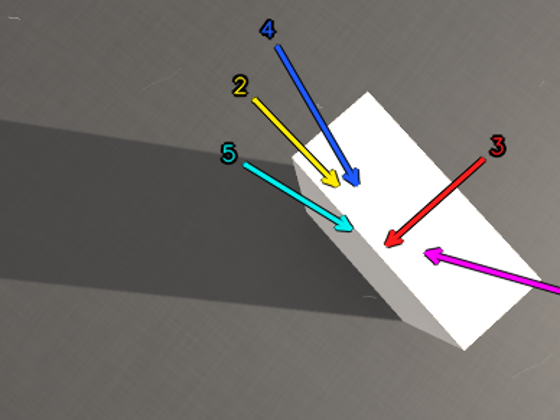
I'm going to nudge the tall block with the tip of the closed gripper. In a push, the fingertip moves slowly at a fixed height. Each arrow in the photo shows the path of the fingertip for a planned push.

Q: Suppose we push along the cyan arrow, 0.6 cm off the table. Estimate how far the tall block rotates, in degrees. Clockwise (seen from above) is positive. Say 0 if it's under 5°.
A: 0
